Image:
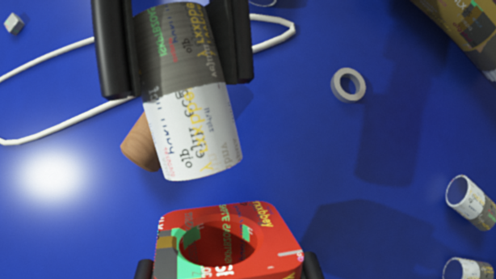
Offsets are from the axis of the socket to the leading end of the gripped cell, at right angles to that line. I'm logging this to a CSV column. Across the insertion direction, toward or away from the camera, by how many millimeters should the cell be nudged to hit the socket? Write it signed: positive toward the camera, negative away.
6.4

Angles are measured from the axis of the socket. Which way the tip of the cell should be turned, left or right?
It should be turned to the left.

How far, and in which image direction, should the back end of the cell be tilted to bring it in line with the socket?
9.1° to the right

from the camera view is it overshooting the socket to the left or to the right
to the left

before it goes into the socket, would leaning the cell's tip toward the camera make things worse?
yes

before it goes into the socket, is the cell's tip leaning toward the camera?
yes
